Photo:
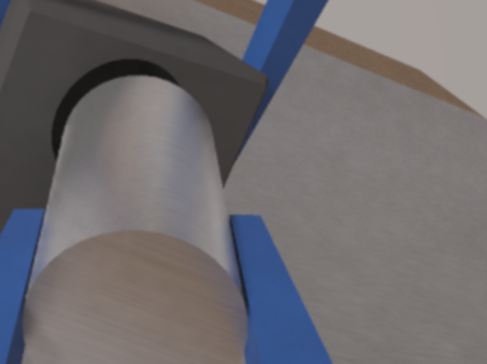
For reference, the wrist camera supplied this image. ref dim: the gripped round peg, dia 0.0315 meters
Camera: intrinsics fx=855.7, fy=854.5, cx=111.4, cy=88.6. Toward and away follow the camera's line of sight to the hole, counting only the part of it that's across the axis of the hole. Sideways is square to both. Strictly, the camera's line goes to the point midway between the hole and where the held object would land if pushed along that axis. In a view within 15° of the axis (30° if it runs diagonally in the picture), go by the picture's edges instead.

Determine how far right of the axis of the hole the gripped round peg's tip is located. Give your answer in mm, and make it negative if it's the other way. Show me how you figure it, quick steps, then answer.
Tip at [138, 146], hole at [121, 128]
Gap along the axis ≈ 10.3 mm
Pushed straight in, it lands at [120, 128]
Its miss has a component of 1.1 px left
Scale that way ≈ 4.55 px/mm
Offset = 1.1 / 4.55 = 0.2 mm
Answer: -0.2
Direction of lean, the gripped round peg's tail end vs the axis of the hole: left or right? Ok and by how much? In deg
17° left
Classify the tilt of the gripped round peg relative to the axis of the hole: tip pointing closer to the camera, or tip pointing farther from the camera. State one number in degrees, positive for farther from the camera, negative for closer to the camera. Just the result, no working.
16
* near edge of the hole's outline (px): [76, 81]
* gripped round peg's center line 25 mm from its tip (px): [136, 202]
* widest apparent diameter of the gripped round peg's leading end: 150 px
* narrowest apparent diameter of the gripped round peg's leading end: 137 px
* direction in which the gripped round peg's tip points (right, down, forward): [0.04, -0.34, 0.94]
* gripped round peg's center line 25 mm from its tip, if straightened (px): [189, 200]
